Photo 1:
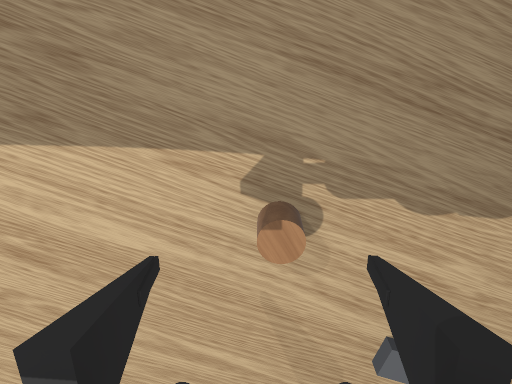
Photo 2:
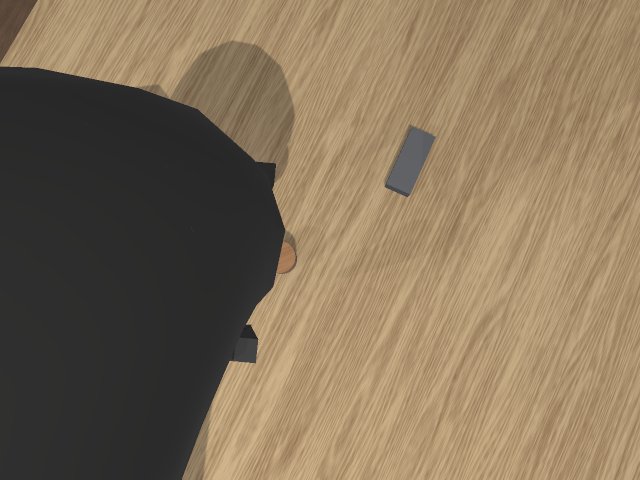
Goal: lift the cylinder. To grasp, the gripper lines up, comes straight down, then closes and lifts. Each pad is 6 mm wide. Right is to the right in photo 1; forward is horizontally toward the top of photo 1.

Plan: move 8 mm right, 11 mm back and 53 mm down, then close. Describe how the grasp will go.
It's held firmly, and lifts cleanly.
